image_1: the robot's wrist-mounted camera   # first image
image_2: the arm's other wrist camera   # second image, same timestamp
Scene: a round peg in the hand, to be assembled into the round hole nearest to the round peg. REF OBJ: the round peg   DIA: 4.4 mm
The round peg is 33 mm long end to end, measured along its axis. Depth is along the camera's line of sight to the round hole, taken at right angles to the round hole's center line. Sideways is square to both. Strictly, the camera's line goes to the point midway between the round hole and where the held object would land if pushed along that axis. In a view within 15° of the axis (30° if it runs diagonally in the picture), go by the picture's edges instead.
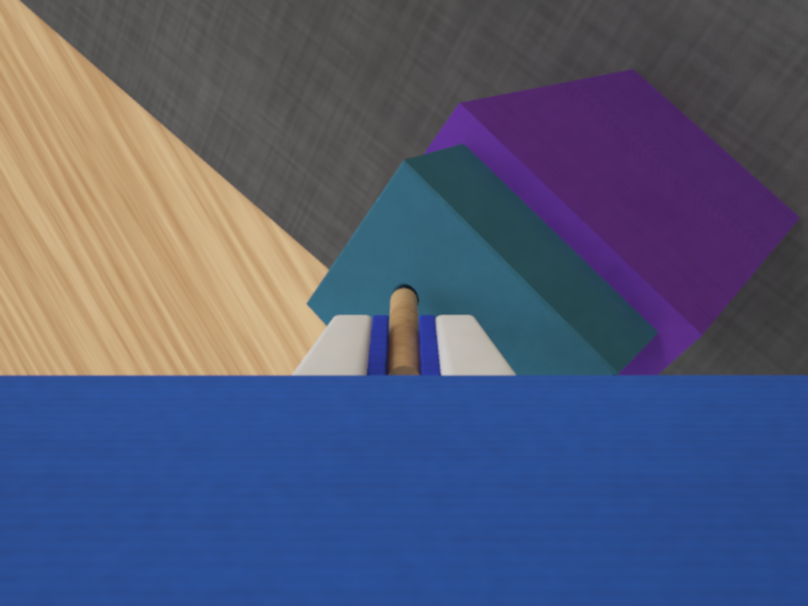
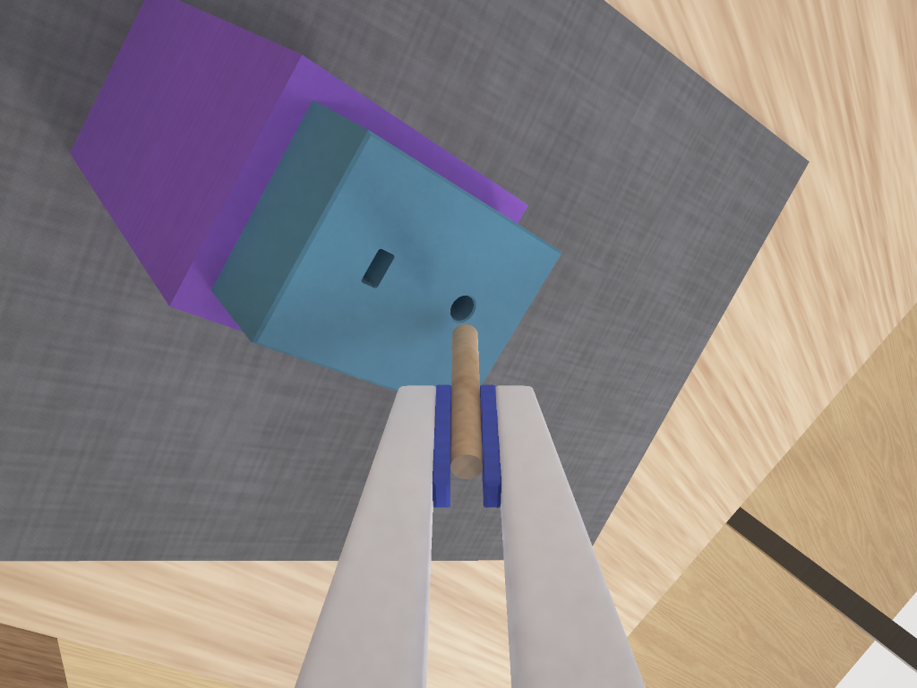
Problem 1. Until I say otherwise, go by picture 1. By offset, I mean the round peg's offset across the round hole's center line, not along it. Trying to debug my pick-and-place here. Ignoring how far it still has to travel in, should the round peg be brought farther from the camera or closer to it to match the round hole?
Farther
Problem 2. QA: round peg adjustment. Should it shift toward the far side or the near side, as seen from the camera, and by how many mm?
Far side, 3.5 mm
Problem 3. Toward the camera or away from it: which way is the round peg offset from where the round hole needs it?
Toward
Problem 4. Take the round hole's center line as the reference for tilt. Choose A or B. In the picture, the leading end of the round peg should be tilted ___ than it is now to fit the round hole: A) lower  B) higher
A
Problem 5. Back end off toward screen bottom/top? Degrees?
Toward screen bottom, 16°
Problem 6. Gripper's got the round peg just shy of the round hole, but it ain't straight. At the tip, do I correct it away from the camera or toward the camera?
Toward
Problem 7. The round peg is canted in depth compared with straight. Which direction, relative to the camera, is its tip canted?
Away from the camera
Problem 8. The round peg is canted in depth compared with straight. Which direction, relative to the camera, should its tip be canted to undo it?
Toward the camera
